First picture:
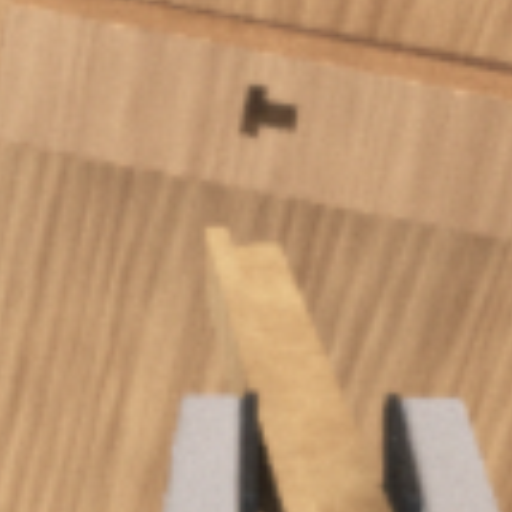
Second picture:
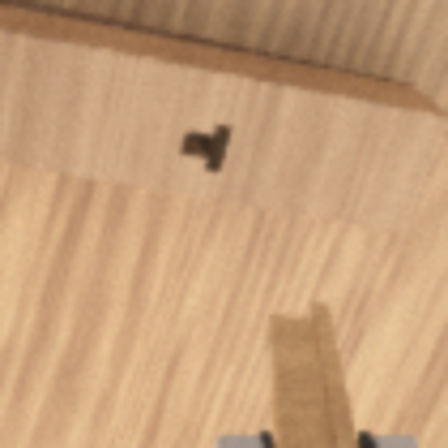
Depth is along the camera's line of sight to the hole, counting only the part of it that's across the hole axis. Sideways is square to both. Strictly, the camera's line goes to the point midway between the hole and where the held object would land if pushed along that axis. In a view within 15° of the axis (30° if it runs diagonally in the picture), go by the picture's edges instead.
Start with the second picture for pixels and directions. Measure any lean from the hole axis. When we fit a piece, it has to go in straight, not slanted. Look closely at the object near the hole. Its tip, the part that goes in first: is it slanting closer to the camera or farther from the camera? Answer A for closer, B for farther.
B

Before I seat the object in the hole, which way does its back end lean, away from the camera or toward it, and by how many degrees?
Toward the camera, by 7 degrees.

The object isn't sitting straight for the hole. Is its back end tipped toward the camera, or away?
Toward

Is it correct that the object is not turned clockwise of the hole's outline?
Yes

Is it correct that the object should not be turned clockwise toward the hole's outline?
No

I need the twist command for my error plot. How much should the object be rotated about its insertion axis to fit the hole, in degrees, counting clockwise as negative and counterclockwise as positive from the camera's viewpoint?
-11°

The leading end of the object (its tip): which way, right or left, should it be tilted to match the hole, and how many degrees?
Left, 8°

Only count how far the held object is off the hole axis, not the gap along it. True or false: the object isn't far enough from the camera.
False

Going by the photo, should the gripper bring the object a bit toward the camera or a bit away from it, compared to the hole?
A bit toward the camera, 2.6 mm.

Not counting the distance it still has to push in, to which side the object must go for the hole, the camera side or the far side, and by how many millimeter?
To the camera side, 2.6 mm.
